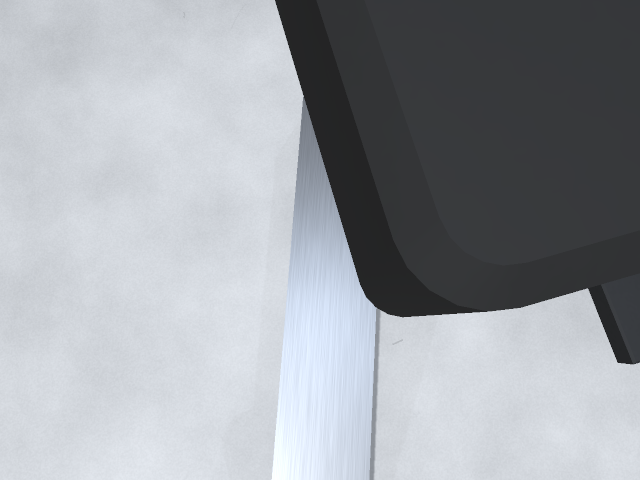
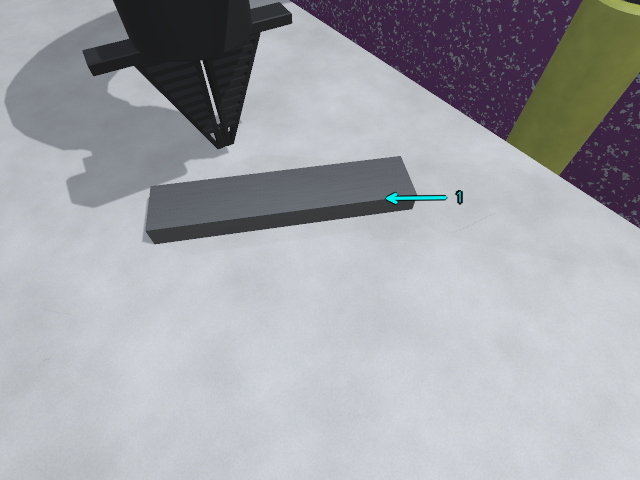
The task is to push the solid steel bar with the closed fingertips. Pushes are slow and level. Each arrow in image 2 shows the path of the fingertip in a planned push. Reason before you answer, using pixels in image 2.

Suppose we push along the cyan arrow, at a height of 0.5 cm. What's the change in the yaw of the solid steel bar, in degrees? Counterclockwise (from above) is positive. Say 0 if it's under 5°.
Center of mass: (283, 197)
Path: (445, 197) to (387, 198)
The line of the push goes through the center of mass.
That leaves almost no lever to turn it.
Answer: 0
